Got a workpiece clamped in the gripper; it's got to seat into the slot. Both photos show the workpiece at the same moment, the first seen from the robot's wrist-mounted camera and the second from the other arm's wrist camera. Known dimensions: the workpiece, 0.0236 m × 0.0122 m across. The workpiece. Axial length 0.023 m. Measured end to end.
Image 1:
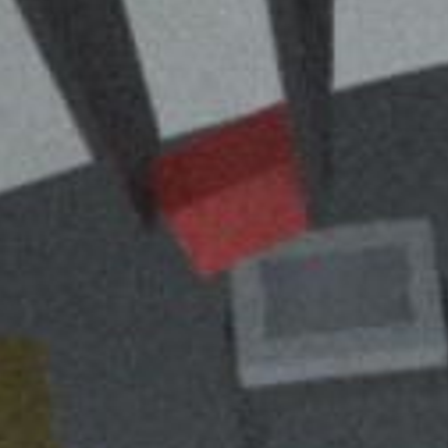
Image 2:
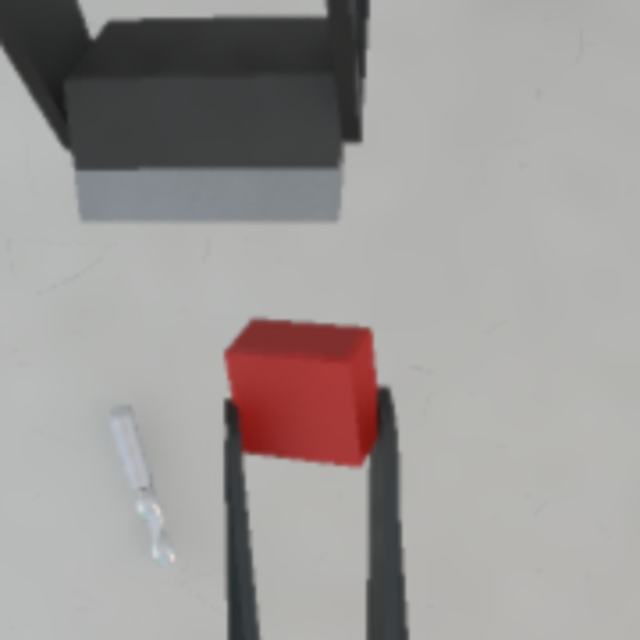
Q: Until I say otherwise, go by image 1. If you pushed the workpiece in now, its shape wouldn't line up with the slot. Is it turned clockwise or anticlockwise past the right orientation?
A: It's turned anticlockwise past it.
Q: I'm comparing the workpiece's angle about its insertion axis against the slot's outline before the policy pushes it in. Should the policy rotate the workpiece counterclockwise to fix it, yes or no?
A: No.
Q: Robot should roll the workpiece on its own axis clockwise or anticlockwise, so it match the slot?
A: clockwise
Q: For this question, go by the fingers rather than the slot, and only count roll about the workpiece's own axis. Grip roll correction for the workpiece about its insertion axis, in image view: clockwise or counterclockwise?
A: clockwise
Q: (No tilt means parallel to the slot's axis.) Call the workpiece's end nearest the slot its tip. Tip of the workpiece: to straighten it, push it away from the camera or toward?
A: Toward
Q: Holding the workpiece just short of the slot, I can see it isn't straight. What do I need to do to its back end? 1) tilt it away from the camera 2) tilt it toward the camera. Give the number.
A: 1
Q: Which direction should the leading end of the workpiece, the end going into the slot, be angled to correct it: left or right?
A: left
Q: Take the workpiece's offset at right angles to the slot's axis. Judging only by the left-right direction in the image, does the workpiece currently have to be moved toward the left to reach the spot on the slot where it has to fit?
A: No
